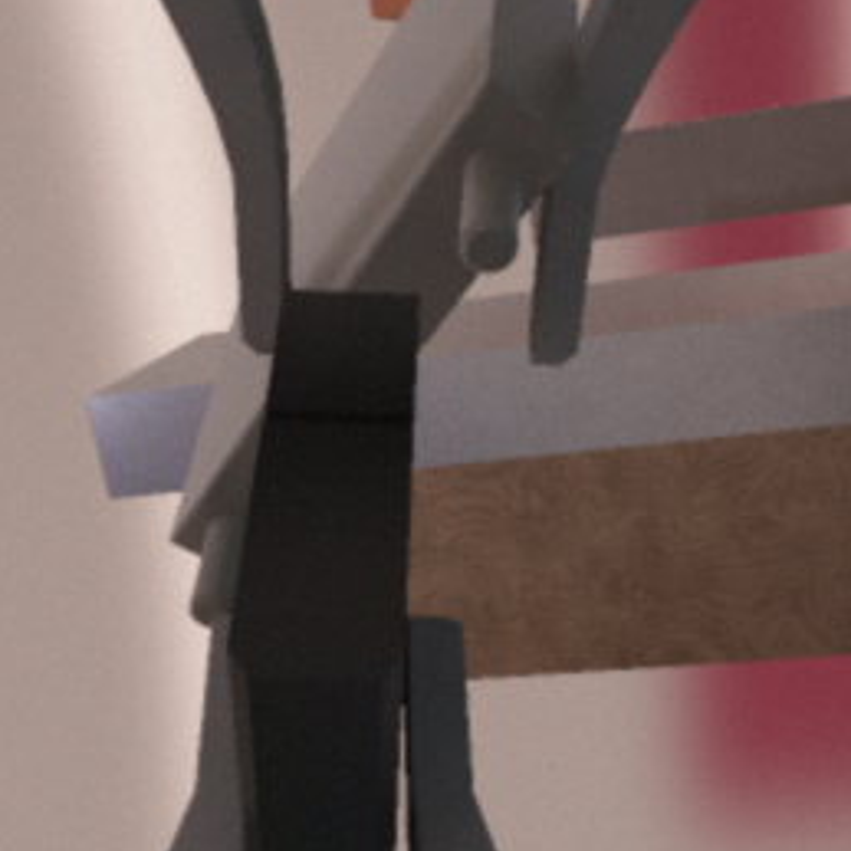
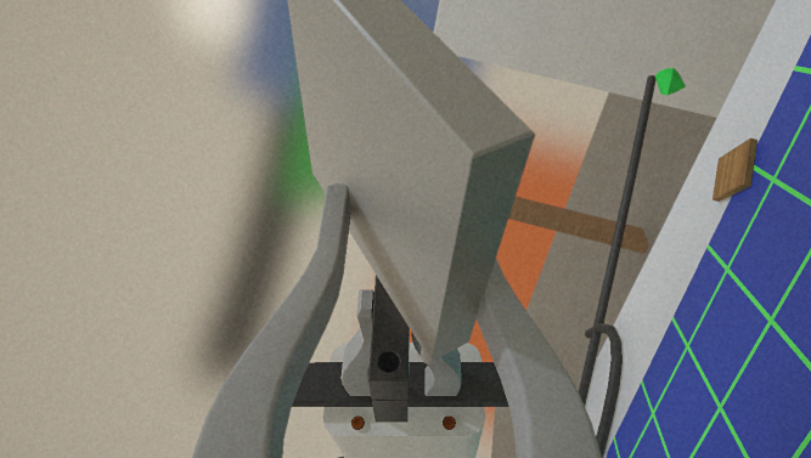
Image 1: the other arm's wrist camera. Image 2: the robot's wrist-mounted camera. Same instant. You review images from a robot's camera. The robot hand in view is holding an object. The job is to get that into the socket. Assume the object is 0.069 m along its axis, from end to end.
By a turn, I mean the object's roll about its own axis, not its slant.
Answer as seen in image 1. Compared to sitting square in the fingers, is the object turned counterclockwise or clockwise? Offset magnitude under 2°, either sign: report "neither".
clockwise
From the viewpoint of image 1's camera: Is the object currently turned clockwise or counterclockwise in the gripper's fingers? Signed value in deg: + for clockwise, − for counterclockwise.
31
